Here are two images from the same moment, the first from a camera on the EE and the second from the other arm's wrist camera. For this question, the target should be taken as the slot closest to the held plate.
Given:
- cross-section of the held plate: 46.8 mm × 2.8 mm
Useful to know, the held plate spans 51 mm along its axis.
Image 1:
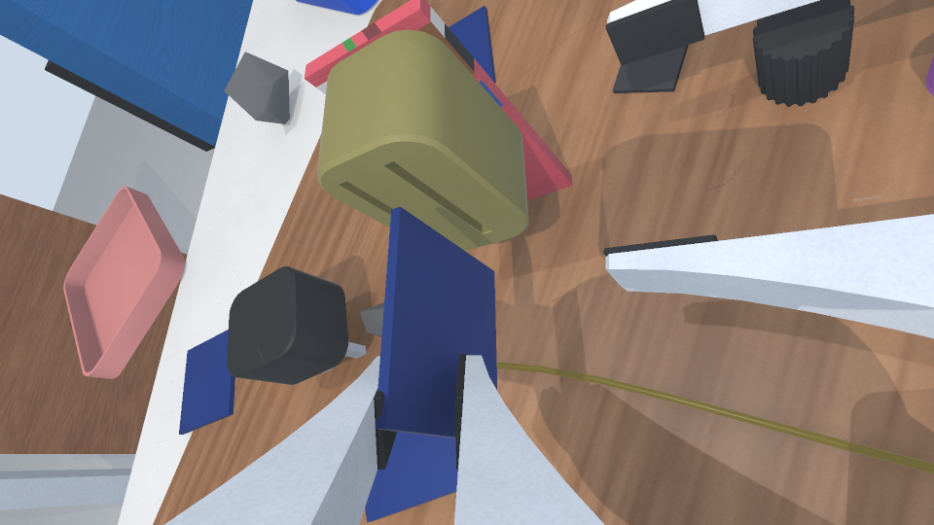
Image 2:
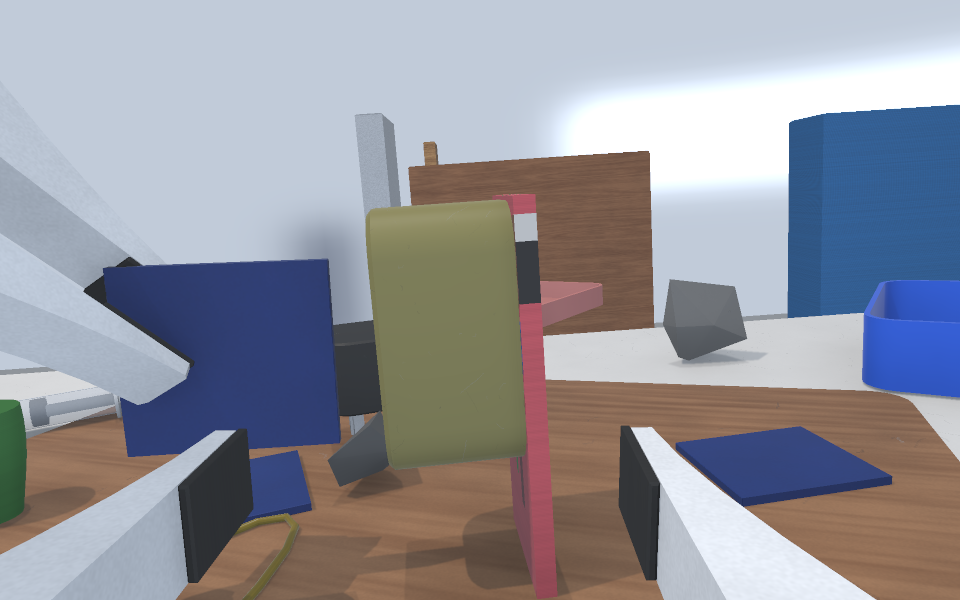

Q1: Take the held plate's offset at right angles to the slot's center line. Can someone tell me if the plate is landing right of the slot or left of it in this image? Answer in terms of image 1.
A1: It's landing right of it.
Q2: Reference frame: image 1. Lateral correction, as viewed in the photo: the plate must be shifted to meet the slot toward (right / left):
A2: Left
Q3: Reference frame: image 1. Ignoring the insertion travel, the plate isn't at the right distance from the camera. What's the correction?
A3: Bring it closer to the camera.
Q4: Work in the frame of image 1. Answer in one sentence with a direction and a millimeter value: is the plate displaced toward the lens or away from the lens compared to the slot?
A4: It is displaced 2.5 mm away from the lens.
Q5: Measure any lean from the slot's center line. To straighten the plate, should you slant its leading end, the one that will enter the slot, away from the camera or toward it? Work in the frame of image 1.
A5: toward
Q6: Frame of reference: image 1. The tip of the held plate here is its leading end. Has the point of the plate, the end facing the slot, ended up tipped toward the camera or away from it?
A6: Away from it
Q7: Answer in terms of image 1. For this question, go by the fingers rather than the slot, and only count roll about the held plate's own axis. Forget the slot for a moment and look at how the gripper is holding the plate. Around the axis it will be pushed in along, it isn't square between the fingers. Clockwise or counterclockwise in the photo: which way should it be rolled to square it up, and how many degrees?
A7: clockwise, 30.6 degrees
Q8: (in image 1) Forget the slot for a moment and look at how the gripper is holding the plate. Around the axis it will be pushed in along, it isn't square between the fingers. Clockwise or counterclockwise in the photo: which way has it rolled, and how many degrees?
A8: counterclockwise, 30.6 degrees
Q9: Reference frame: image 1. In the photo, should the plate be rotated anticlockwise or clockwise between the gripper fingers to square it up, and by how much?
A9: It should be rotated 30.6° clockwise between the fingers.
